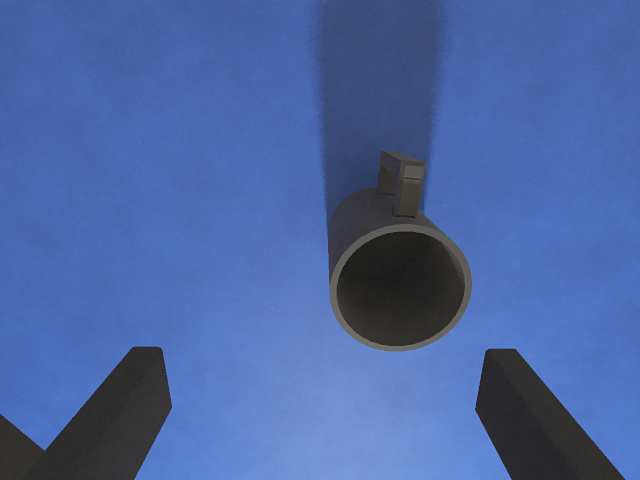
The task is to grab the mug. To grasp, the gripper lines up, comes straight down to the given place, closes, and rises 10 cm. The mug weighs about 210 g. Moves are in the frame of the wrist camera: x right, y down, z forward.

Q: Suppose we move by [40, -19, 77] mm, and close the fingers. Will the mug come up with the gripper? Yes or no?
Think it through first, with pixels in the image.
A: Open fingertips: [310, 282] and [488, 282]
Their height above the table: 91 mm
Way in: clear.
The fingers overlap it by 5 mm from their tips.
Width at the pads: 70 mm
Once gripped, the pads press on it head-on.
Weight: about 210 g
Center of mass: [384, 244], 3 mm horizontally from the middle of where it's gripped
The pads can hold that.
Answer: Yes
